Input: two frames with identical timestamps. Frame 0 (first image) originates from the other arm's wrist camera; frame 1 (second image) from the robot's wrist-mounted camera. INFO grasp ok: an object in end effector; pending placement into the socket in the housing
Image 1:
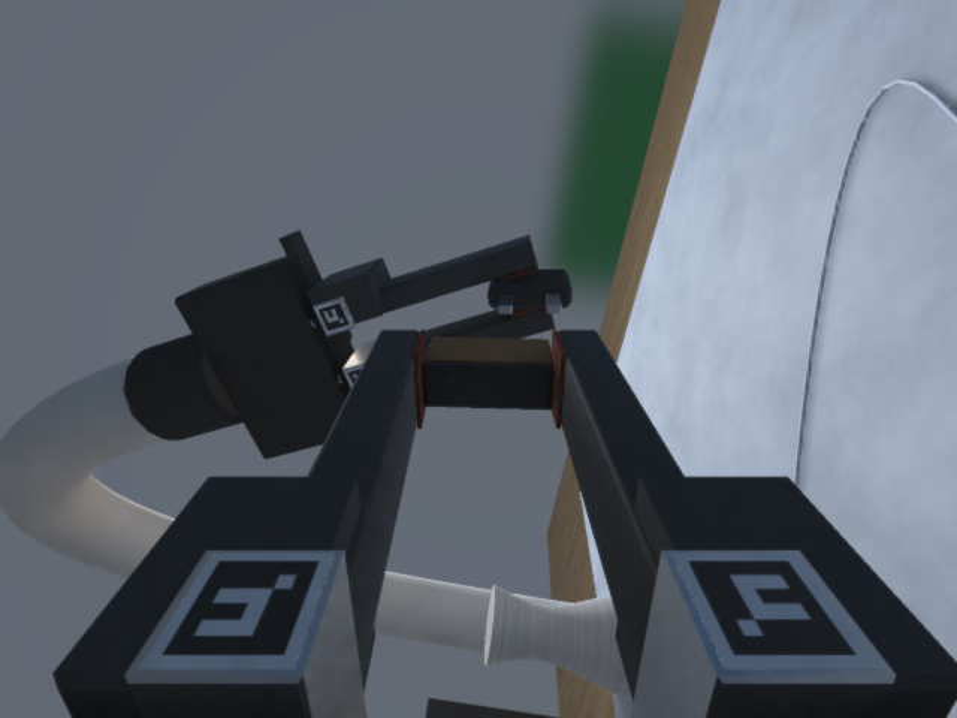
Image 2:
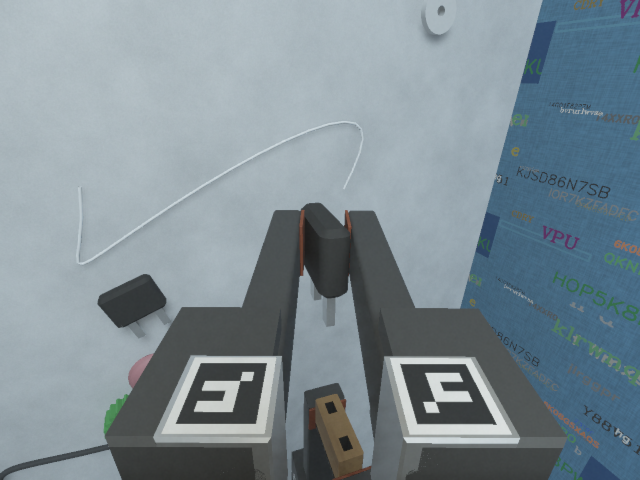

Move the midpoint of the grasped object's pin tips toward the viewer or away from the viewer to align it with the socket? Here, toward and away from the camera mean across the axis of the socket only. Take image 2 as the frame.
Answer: Toward
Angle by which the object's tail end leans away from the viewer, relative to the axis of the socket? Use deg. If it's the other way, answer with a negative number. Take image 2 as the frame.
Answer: 2.1
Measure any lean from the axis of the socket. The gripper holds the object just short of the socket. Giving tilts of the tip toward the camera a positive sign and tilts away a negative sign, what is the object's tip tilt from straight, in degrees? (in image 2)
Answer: +2.1°
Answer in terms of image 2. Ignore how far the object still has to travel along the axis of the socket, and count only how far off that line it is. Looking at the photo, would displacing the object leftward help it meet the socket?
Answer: No
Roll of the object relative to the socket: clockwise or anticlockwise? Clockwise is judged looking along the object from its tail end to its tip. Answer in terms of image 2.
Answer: Clockwise
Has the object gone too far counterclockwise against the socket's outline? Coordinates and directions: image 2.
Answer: No
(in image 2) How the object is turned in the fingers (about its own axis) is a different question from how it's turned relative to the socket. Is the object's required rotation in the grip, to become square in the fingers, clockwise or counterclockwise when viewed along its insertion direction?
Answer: Clockwise
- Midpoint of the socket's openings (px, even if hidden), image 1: [490, 357]
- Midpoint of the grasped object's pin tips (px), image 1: [529, 309]
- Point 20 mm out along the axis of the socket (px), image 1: [492, 335]
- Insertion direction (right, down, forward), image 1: [-0.06, 0.40, -0.92]
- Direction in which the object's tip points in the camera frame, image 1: [-0.09, 0.41, -0.91]
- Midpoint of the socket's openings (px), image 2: [337, 424]
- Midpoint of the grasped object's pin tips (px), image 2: [321, 309]
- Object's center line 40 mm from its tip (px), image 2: [323, 233]
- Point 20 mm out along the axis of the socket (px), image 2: [339, 398]
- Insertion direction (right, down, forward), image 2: [-0.01, 0.90, 0.43]
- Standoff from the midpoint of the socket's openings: 66 mm
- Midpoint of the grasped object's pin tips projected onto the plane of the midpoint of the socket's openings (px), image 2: [320, 404]
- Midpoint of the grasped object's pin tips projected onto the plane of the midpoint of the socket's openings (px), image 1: [535, 371]
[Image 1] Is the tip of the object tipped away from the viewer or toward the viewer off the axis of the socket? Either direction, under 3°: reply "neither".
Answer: neither
